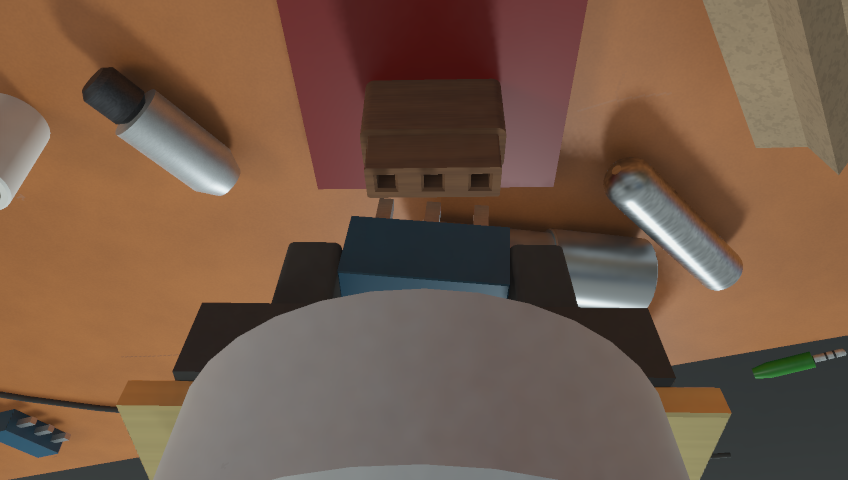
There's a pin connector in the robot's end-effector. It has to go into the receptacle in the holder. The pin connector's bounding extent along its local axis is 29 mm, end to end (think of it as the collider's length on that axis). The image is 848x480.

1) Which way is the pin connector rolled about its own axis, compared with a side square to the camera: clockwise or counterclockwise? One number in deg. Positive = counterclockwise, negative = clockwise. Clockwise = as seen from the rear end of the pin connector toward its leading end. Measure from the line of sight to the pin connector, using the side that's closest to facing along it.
4.0
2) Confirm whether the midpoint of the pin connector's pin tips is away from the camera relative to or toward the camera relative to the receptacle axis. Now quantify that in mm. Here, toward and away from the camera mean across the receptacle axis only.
3.4 mm away
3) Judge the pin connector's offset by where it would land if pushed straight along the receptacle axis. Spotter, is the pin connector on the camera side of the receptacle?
No
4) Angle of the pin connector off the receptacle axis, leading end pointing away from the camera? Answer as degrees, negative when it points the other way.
3.9
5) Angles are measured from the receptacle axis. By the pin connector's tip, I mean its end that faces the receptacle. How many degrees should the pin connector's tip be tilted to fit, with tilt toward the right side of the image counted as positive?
-4.8°
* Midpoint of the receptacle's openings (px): (433, 182)
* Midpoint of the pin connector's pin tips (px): (433, 207)
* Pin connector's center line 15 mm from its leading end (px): (428, 250)
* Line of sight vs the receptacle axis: 44.6 degrees
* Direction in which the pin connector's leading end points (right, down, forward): [0.09, -0.71, 0.70]
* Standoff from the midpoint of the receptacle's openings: 5.2 mm
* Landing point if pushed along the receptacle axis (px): (433, 192)
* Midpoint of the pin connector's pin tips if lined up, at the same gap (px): (433, 197)
